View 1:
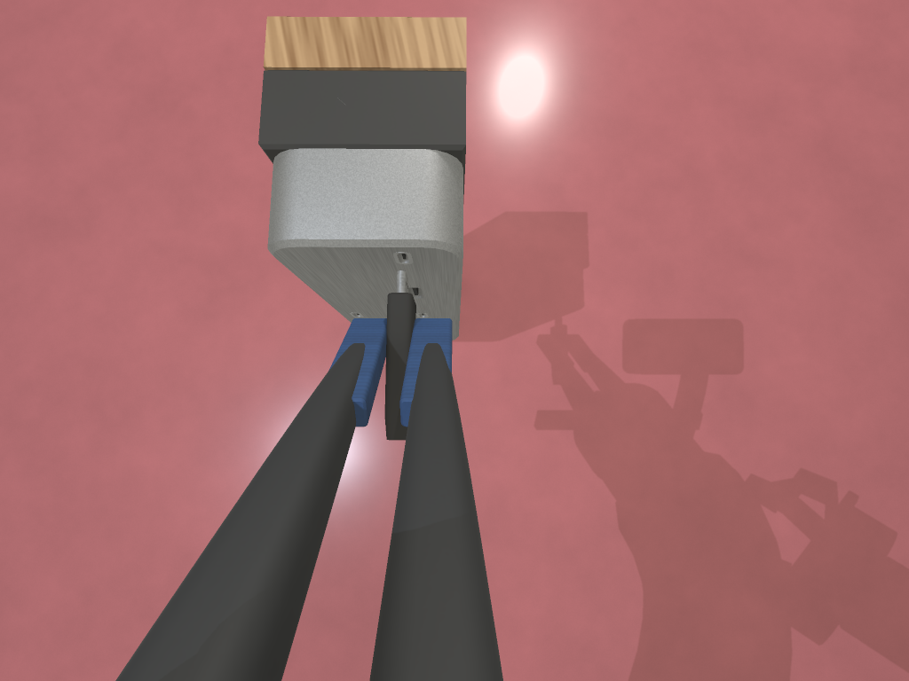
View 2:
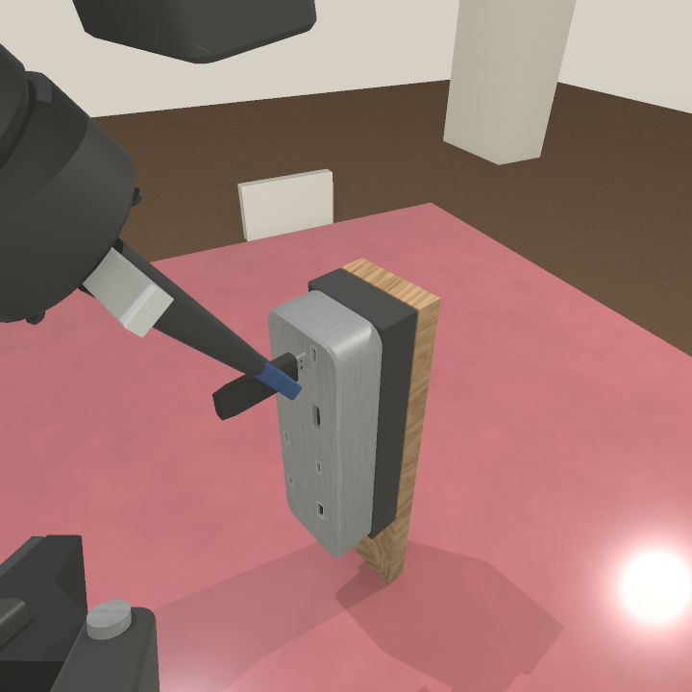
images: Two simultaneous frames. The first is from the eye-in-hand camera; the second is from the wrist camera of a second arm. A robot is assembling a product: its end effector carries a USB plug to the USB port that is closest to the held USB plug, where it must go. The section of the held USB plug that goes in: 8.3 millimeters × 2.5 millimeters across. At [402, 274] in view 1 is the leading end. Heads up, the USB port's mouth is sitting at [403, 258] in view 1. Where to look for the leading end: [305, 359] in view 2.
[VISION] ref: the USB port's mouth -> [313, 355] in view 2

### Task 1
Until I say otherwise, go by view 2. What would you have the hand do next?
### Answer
It's lined up and straight, so guide it straight in.
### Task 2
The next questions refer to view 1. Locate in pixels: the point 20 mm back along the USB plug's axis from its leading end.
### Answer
[401, 345]
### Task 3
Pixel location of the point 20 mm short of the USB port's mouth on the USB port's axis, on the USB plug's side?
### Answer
[401, 328]
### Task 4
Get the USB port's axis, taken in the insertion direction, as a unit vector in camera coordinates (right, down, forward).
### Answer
[0.00, -0.99, 0.15]
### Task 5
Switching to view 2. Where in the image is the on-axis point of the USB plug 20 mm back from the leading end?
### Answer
[269, 379]
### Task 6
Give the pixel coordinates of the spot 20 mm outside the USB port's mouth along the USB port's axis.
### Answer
[277, 374]
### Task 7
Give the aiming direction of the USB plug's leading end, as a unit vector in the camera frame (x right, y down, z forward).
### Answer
[0.74, -0.41, 0.54]
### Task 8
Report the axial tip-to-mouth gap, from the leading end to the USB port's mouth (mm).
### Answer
4.5
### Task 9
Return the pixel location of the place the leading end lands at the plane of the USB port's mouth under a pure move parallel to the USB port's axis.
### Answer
[313, 355]
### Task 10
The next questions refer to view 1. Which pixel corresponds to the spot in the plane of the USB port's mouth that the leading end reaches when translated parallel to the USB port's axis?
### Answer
[403, 258]
